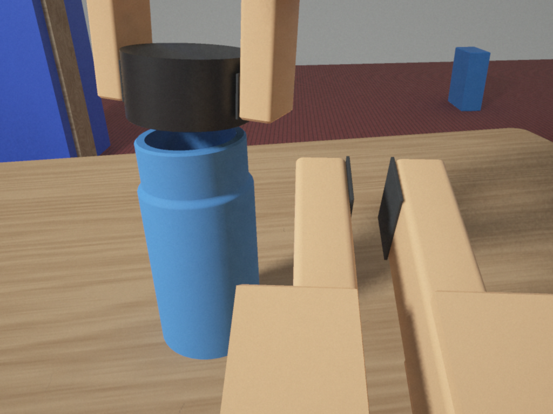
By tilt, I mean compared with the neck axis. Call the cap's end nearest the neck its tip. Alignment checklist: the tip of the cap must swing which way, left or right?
right

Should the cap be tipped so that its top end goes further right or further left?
left

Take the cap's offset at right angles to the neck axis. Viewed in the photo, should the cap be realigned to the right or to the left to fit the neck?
Left

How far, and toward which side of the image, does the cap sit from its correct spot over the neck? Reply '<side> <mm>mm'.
right 1mm
